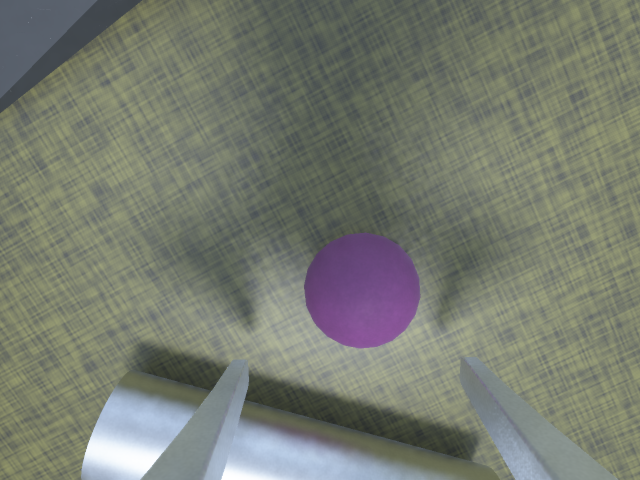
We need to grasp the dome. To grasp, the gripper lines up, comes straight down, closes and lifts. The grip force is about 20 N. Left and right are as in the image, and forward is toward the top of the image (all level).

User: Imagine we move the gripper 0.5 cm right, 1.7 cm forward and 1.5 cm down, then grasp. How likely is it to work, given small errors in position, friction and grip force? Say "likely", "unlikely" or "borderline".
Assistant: borderline

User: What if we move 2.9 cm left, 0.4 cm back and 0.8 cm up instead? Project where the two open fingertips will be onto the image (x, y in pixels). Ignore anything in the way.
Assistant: (143, 397) and (366, 394)

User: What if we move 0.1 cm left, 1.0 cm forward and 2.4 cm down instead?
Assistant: (254, 312) and (436, 310)

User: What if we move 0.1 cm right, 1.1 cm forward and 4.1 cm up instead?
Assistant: (218, 421) and (530, 418)
